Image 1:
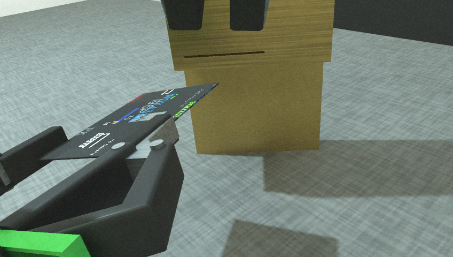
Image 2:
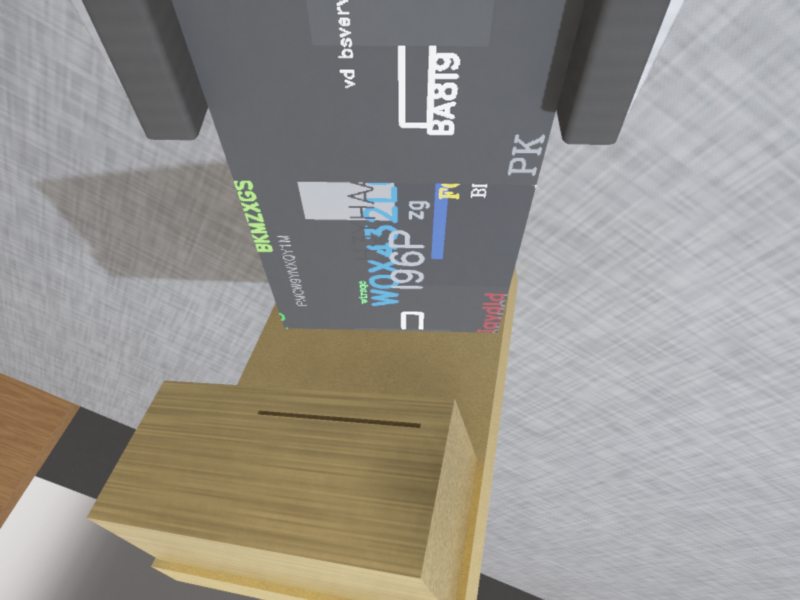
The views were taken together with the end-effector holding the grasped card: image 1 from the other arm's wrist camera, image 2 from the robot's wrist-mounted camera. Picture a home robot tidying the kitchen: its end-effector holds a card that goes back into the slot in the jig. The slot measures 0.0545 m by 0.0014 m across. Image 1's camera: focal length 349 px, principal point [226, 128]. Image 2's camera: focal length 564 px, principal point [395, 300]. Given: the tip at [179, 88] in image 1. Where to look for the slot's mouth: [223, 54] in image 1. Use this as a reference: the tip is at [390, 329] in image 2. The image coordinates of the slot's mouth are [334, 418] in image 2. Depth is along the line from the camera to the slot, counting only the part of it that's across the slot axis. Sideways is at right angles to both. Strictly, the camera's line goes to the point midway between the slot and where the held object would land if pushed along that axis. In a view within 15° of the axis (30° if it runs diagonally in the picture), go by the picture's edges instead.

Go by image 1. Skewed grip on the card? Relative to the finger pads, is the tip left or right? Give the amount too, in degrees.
0.0°
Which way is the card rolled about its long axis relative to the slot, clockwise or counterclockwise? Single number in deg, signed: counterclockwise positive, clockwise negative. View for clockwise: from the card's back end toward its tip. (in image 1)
+10.6
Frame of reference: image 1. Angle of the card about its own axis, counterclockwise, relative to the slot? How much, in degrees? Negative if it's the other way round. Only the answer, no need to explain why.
+10.6
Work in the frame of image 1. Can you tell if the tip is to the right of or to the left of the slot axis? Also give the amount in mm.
left, 19 mm
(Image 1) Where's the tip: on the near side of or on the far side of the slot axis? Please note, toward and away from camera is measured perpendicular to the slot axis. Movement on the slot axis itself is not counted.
far side
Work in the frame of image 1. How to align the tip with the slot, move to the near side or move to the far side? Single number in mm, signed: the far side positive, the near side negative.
-19
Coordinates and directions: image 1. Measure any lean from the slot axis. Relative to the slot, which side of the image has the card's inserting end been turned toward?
Right
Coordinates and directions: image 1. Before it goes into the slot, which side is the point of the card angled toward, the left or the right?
It's angled toward the right.
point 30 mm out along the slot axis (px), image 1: [220, 70]
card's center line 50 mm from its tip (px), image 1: [132, 121]
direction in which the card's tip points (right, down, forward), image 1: [0.35, -0.42, 0.84]
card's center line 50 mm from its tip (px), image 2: [384, 185]
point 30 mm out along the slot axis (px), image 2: [295, 361]
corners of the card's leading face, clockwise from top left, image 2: [290, 325], [491, 330], [492, 333], [289, 328]
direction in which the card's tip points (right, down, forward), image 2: [0.01, 0.56, 0.83]
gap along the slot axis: 33 mm
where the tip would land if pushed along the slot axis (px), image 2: [421, 398]
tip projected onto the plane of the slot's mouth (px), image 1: [188, 69]
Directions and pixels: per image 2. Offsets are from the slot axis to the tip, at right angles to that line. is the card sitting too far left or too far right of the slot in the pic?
too far right
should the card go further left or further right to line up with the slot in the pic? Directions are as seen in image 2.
further left
